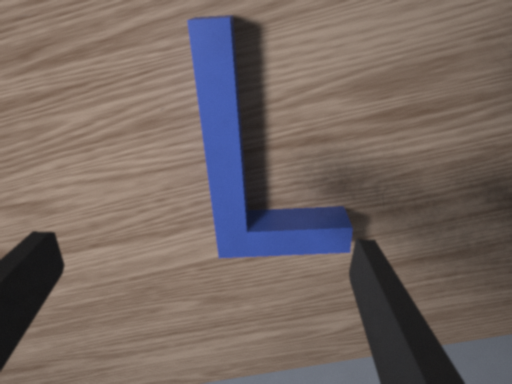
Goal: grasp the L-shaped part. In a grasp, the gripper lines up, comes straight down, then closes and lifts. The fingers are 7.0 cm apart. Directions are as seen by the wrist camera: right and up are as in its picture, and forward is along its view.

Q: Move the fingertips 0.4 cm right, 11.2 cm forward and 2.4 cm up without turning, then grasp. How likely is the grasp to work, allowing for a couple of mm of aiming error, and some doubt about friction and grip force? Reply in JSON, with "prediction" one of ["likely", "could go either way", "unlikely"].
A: {"prediction": "likely"}

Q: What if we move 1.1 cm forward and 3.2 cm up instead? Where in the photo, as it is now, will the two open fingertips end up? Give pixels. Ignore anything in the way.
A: [83, 122] and [340, 130]

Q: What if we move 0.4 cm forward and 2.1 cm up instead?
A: [69, 160] and [347, 168]

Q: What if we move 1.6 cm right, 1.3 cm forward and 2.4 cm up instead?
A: [143, 154] and [395, 161]

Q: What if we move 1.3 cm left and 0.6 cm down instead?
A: [4, 275] and [296, 281]

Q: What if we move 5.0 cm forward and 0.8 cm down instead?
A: [132, 248] and [316, 252]
